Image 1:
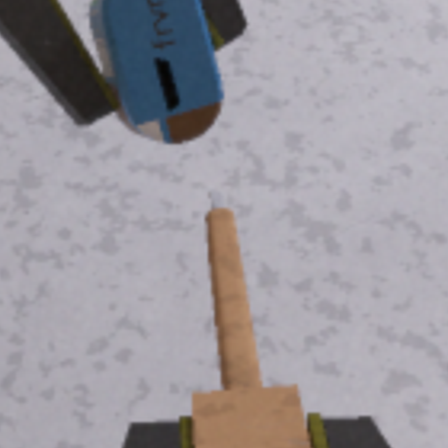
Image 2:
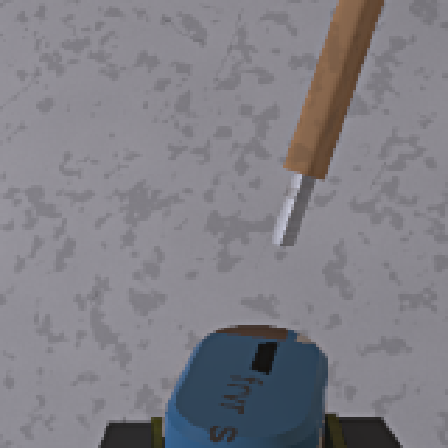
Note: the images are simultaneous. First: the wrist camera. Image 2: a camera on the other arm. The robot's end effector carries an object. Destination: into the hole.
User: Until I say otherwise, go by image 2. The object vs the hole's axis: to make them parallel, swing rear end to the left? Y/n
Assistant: yes
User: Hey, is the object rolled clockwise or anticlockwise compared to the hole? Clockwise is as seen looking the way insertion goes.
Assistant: clockwise
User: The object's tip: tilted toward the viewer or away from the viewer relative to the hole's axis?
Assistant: toward
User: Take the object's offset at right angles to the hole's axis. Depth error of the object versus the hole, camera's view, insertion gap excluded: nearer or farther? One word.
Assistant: farther
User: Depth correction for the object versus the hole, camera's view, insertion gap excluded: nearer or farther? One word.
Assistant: nearer
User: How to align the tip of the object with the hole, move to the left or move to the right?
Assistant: left
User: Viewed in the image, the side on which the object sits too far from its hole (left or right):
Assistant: Right
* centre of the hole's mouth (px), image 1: (167, 83)
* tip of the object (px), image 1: (217, 212)
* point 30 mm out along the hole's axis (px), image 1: (210, 85)
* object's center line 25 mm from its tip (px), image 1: (228, 292)
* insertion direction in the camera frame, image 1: [-0.19, -0.02, 0.98]
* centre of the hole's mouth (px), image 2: (264, 356)
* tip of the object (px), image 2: (280, 244)
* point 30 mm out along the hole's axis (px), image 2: (273, 111)
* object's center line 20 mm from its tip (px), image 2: (326, 108)
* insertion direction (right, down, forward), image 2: [-0.01, 0.98, 0.20]
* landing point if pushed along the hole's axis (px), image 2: (279, 290)
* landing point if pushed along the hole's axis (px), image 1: (207, 207)
